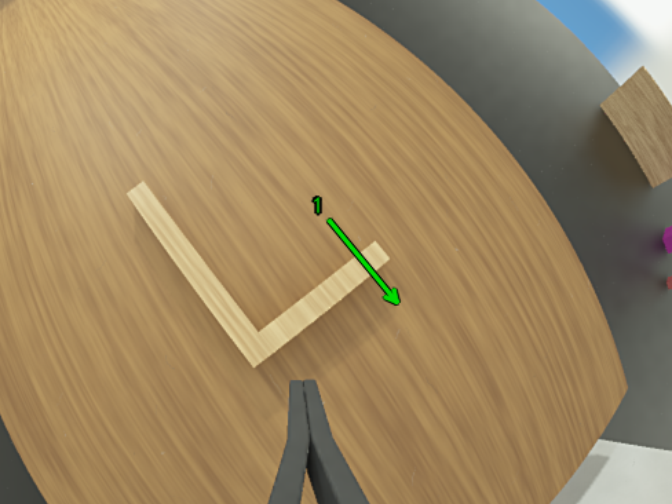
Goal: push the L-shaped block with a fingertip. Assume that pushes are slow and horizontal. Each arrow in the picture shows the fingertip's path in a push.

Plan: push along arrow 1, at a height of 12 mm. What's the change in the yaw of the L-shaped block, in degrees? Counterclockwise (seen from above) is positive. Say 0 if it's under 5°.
-27

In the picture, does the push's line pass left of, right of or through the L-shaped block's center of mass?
Right of it

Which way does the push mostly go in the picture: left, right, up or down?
down

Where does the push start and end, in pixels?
From [329, 220] to [396, 302]
